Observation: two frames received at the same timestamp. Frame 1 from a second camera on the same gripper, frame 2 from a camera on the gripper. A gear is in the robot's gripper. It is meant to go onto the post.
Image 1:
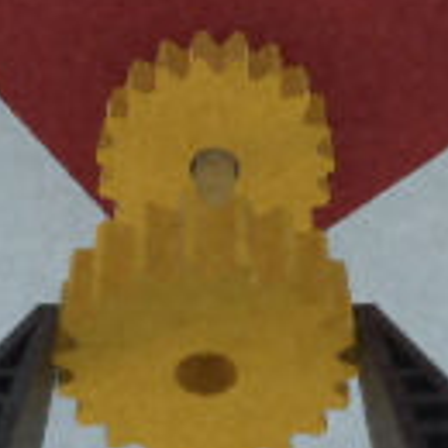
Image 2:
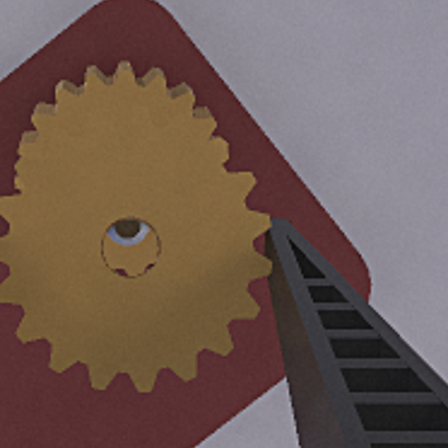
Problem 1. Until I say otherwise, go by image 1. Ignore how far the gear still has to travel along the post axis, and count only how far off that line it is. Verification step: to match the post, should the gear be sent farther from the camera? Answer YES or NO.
YES

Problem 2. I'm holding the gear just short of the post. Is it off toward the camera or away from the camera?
It's off toward the camera.

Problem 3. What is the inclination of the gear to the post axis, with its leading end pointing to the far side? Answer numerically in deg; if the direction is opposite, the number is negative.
-15

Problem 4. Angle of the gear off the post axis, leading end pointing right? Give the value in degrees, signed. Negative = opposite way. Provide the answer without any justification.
-2

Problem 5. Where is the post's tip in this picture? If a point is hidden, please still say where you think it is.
[209, 284]

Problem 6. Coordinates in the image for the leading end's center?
[206, 299]

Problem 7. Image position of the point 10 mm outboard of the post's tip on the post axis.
[207, 323]

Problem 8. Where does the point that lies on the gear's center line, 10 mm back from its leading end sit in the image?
[206, 357]

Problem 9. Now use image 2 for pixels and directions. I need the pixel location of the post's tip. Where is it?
[127, 225]

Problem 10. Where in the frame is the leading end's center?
[130, 248]

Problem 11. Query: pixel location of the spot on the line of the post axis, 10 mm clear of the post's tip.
[129, 242]

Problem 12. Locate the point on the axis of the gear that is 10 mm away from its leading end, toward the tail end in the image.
[130, 247]

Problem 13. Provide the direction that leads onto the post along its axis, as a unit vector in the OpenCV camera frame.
[-0.02, -0.13, 0.99]

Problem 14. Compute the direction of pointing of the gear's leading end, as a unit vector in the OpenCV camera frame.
[0.00, 0.12, 0.99]

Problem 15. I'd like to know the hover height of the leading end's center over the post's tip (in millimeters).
7 mm

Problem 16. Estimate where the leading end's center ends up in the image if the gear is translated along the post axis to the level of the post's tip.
[129, 236]

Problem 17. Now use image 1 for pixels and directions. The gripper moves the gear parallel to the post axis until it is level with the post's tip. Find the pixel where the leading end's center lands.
[207, 274]
